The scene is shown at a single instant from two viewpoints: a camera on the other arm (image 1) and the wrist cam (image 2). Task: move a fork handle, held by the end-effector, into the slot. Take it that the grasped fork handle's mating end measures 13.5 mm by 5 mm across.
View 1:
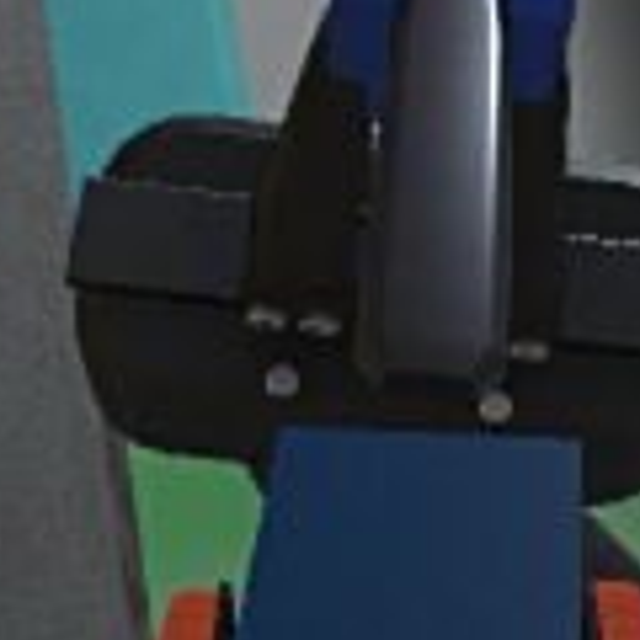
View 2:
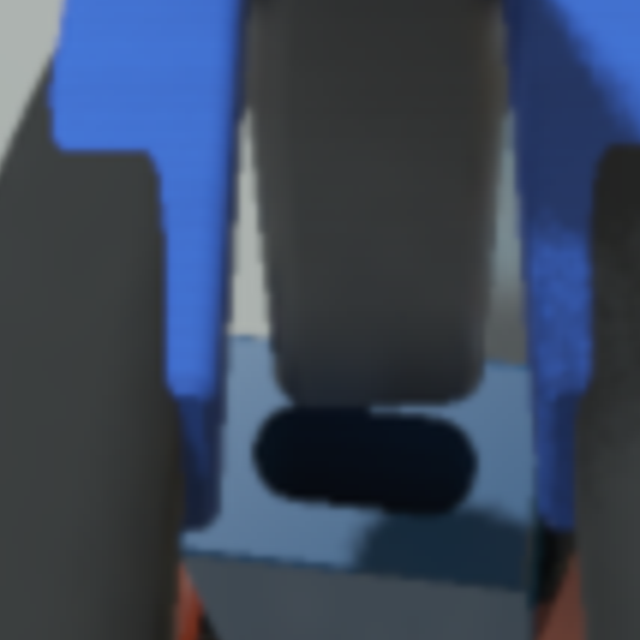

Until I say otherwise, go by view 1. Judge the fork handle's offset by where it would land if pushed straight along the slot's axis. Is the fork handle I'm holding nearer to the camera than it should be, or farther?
It's nearer than it should be.
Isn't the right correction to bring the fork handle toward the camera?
No
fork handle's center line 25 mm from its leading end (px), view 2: (378, 266)
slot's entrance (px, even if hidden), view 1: (431, 510)
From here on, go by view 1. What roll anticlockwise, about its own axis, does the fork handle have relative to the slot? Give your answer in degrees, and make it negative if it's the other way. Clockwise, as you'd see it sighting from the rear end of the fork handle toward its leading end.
7
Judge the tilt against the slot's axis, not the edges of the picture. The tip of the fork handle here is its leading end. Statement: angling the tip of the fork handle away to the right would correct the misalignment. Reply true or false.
false
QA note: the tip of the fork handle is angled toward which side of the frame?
Right
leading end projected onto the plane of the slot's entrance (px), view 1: (416, 487)
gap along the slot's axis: 13.0 mm
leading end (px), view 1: (428, 388)
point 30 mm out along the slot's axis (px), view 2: (342, 353)
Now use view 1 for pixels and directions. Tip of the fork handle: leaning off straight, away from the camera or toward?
Away
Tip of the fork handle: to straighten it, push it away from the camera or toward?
Toward
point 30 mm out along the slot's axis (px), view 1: (455, 298)
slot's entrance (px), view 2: (364, 458)
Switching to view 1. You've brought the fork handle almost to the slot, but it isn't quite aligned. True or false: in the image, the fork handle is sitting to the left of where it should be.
True
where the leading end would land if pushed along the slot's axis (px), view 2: (386, 428)
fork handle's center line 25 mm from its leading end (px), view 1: (438, 219)
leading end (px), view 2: (378, 384)
